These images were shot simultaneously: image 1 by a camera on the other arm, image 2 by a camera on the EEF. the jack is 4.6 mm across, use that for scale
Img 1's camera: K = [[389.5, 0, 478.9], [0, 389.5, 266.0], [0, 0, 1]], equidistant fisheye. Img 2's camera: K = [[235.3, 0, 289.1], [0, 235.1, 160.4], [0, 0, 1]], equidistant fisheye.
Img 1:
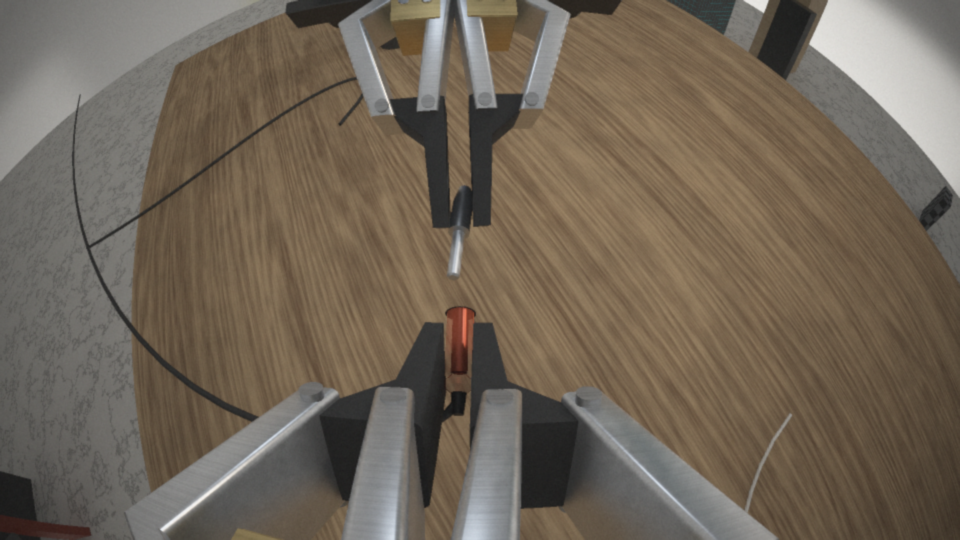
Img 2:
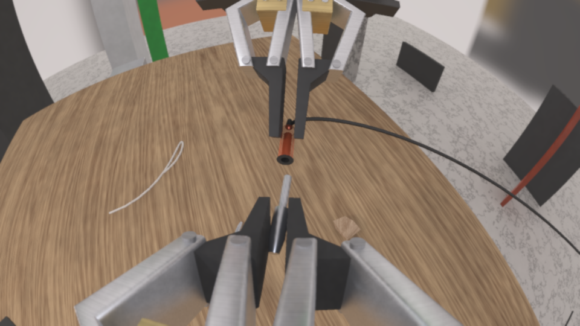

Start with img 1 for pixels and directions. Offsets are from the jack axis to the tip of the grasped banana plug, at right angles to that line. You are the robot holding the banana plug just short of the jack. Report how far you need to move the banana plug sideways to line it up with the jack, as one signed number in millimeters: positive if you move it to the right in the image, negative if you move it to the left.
+3 mm
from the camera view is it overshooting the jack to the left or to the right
to the left
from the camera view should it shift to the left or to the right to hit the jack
to the right
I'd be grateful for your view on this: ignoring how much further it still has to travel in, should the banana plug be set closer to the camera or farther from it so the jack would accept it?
farther
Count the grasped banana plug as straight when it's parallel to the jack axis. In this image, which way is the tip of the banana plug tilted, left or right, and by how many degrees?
Left, 4 degrees
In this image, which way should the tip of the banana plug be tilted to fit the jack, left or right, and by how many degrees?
Right, 4 degrees
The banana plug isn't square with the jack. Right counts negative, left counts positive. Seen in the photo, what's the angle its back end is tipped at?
-4°
